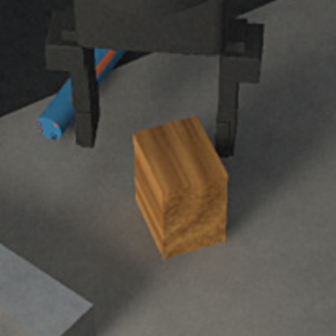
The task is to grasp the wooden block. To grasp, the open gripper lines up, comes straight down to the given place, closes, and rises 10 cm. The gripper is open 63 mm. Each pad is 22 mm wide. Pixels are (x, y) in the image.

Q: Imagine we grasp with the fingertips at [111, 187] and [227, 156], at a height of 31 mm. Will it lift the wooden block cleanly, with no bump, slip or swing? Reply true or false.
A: true
